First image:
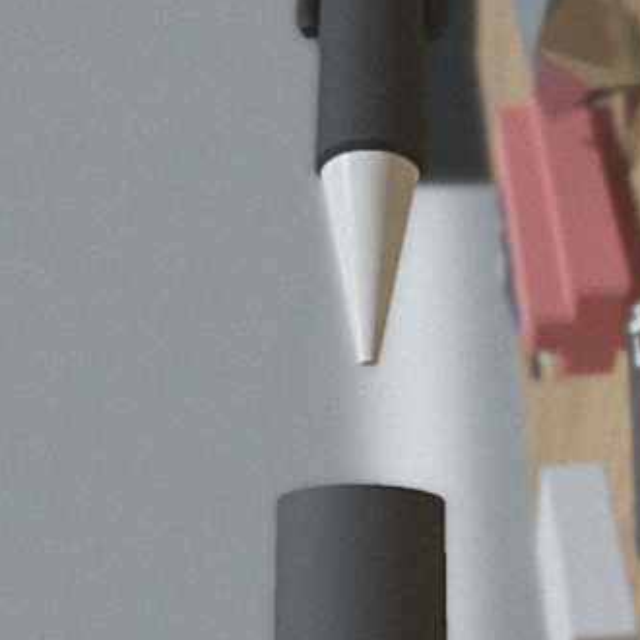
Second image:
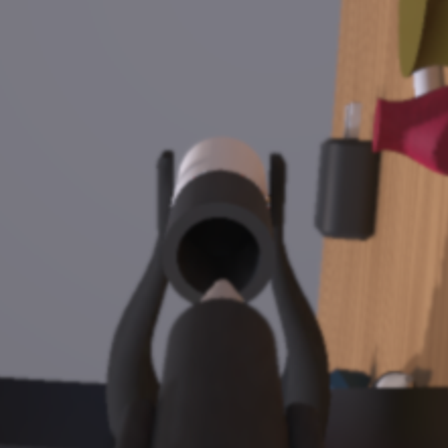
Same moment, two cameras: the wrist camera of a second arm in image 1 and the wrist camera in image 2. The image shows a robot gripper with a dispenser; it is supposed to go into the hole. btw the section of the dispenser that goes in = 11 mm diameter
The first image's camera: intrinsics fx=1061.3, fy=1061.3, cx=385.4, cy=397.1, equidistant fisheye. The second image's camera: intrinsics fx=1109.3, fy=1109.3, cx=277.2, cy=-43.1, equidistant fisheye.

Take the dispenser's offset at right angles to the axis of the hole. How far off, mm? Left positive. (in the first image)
-1 mm

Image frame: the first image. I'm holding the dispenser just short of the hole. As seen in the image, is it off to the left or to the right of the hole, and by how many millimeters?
To the right, 1 mm
